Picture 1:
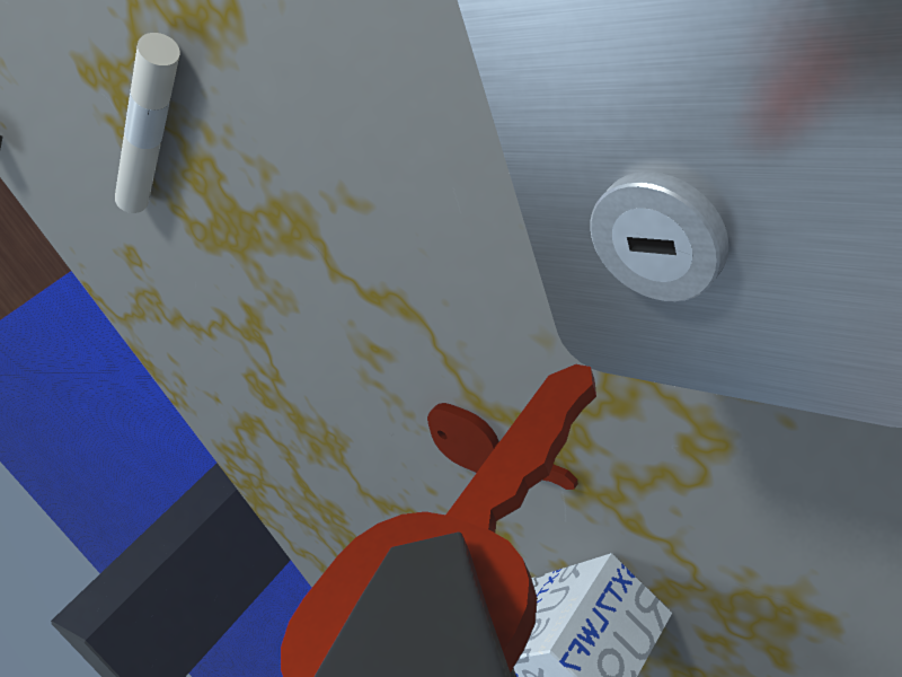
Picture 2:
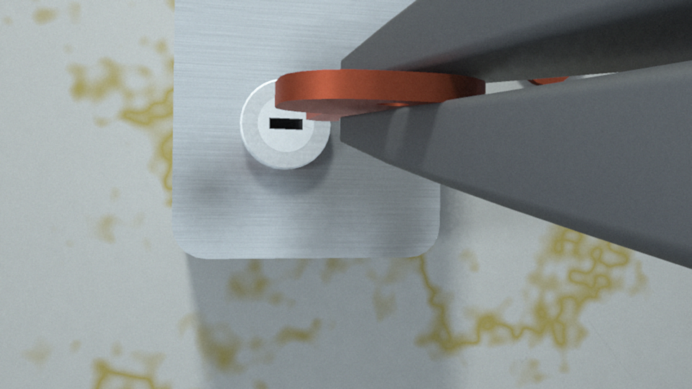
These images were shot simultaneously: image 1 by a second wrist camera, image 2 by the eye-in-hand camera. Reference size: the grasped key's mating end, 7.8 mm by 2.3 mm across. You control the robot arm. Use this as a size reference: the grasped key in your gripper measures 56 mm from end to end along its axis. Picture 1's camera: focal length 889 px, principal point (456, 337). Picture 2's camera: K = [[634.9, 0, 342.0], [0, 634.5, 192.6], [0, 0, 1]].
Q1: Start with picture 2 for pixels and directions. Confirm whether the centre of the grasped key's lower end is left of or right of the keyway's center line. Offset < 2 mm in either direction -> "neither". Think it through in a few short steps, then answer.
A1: Tip at (323, 115), keyway at (286, 123)
Gap along the axis ≈ 29.3 mm
Pushed straight in, it lands at (302, 129)
Its miss has a component of 16.5 px right
Scale that way ≈ 4.06 px/mm
Offset = 16.5 / 4.06 = 4.1 mm
Final answer: right
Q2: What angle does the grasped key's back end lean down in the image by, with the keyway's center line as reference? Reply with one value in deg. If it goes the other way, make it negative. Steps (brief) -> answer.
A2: Tip at (323, 115)
50 mm back along its center line: (392, 91)
If it were straight, that would be at (392, 68)
The difference has a component of 22.0 px down in the image
At about 8.09 px/mm, that's 22.0 / 8.09 = 2.7 mm
Its back end leans asin(2.7 / 50) = 3° that way, so its tip points up in the image
Final answer: 3
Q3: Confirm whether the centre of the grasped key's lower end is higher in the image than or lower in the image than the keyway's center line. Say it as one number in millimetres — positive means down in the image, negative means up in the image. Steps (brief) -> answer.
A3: Tip at (323, 115), keyway at (286, 123)
Gap along the axis ≈ 29.3 mm
Pushed straight in, it lands at (302, 129)
Its miss has a component of 4.9 px down in the image
Scale that way ≈ 4.08 px/mm
Offset = 4.9 / 4.08 = 1.2 mm
Final answer: 1.2
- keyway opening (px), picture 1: (651, 245)
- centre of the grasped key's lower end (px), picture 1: (585, 371)
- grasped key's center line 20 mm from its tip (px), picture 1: (510, 477)
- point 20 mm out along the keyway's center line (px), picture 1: (590, 321)
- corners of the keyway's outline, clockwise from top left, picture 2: (269, 117), (302, 118), (302, 130), (269, 128)
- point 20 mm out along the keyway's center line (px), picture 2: (296, 114)
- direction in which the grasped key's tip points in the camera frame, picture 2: [-0.20, -0.06, 0.98]
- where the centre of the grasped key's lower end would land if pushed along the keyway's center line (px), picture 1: (676, 253)
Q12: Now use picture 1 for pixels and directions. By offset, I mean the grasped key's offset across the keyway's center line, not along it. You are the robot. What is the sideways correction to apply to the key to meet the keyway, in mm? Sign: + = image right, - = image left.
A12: -3.8 mm
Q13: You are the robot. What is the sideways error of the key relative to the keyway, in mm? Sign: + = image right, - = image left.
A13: +3.8 mm
